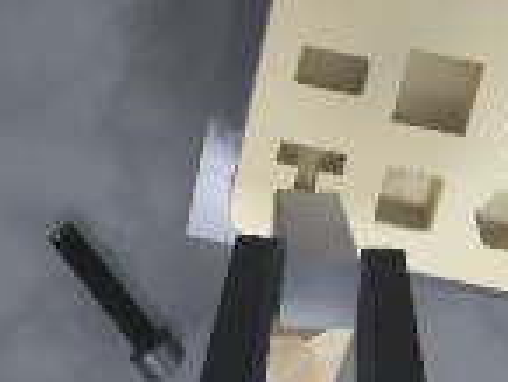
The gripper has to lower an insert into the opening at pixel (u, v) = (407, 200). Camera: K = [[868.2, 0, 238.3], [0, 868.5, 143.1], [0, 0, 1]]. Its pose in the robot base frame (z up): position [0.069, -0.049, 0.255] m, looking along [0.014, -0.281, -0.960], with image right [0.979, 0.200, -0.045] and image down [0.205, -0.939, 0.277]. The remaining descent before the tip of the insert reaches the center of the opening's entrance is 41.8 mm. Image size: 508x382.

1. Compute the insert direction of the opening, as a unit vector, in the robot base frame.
[0.00, 0.00, -1.00]

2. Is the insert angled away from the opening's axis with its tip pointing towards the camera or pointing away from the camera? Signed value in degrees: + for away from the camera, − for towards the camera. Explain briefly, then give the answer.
If it were straight, the insert would be seen about 21° from end-on
It's seen about 28° from end-on
Its rear end leans 28 - 21 = 7° away from the camera, so its tip points towards the camera
Answer: -7

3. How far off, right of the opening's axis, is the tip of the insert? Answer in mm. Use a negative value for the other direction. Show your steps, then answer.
Tip at [305, 220], opening at [407, 200]
Gap along the axis ≈ 41.8 mm
Pushed straight in, it lands at [300, 166]
Its miss has a component of 95.2 px left
Scale that way ≈ 3.56 px/mm
Offset = 95.2 / 3.56 = 26.7 mm
Answer: -26.7

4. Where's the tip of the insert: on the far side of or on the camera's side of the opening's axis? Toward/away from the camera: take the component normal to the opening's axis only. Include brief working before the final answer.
Tip at [305, 220], opening at [407, 200]
Gap along the axis ≈ 41.8 mm
Pushed straight in, it lands at [300, 166]
Its miss has a component of 58.6 px towards the camera
Scale that way ≈ 3.35 px/mm
Offset = 58.6 / 3.35 = 17.5 mm
Answer: Camera's side

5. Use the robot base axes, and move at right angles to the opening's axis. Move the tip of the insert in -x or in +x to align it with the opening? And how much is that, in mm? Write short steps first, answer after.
Move right ≈ 26.7 mm, along [0.89, 0.46, 0.00]
Move away from the camera ≈ 17.5 mm, along [0.46, -0.89, 0.00]
x: 26.7 × 0.89 + 17.5 × 0.46 = 31.8 mm
Answer: +x, 31.8 mm

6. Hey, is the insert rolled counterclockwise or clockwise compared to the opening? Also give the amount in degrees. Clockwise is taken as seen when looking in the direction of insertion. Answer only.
Counterclockwise, 8 degrees

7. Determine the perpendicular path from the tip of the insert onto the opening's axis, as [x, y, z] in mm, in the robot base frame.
[31.7, -3.3, 0.0]
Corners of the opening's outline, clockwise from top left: [387, 168], [443, 179], [428, 232], [373, 220]
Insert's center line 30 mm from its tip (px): [319, 289]
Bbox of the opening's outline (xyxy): [373, 168, 443, 232]
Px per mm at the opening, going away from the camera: 3.3
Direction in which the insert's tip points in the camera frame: [-0.03, -0.38, 0.92]
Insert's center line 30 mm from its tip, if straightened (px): [309, 274]
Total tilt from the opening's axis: 8 degrees
